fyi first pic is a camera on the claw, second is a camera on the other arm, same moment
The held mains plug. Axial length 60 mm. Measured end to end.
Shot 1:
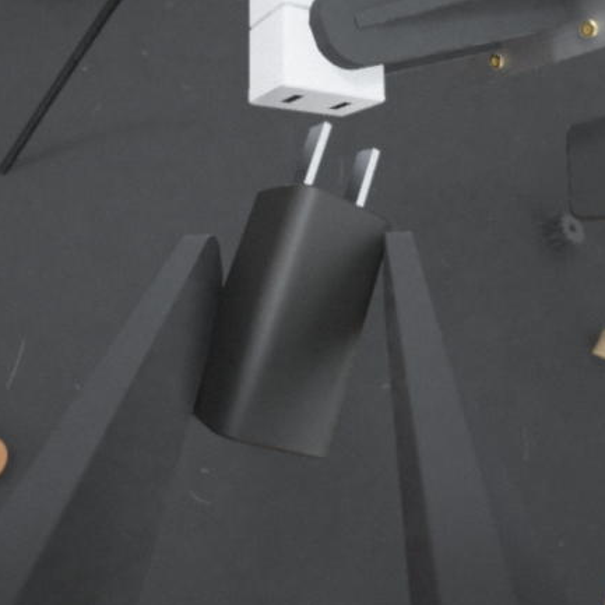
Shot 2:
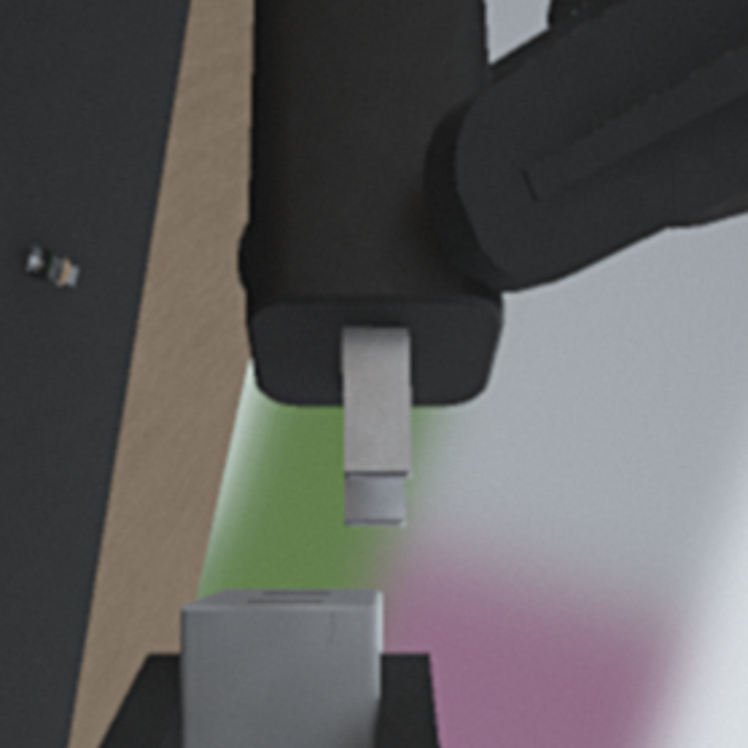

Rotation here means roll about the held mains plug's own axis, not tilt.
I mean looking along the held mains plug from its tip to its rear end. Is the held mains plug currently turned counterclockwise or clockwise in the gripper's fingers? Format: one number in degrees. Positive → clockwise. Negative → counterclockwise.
-34
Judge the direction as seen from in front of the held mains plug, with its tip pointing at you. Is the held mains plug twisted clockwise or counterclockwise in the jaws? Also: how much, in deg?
Counterclockwise, 34°
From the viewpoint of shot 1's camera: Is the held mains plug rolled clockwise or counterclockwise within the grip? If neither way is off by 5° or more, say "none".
Clockwise
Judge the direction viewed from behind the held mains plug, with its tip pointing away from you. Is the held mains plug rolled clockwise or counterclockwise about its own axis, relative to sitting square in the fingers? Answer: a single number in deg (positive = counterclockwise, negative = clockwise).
-34
